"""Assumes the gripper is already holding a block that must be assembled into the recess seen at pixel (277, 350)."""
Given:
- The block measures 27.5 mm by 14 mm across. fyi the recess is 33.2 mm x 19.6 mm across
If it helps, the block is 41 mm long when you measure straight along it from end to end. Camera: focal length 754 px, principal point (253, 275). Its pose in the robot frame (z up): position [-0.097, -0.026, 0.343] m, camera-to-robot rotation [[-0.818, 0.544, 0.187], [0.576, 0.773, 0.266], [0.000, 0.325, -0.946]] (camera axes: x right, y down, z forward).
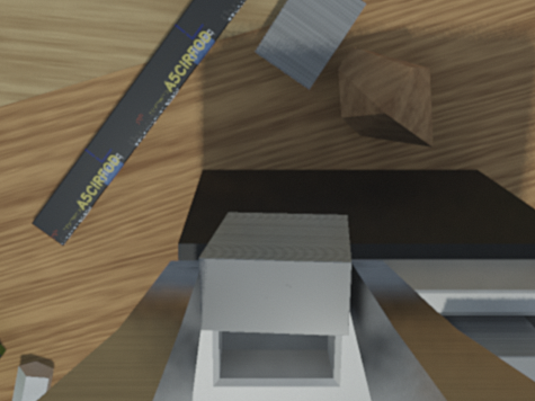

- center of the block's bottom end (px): (286, 242)
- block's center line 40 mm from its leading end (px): (274, 295)
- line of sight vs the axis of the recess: 25°
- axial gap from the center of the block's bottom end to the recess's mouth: 2.52 cm
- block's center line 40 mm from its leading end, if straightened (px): (296, 304)
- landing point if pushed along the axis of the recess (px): (282, 216)
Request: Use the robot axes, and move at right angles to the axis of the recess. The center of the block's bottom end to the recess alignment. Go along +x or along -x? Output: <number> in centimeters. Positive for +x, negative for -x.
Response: 2.34
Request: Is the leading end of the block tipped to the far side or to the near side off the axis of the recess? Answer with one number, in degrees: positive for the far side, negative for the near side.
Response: 3
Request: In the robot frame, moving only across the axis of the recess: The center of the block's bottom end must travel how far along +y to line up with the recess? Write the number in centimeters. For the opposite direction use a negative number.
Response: 3.12
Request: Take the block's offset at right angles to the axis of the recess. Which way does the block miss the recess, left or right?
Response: right
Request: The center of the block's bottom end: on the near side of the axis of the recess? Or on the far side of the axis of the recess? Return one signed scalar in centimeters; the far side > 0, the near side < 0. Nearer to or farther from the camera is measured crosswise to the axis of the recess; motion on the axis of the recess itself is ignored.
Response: -3.87
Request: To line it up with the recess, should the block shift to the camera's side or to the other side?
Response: the other side
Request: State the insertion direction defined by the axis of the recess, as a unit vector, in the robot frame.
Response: [0.00, 0.00, -1.00]
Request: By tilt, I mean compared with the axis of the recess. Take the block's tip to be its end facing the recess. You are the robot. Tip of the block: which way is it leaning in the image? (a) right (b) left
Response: a
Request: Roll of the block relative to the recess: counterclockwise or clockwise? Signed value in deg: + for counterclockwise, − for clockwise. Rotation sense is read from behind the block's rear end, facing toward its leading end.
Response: 0
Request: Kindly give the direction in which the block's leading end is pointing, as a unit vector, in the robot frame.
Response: [-0.06, 0.09, -0.99]
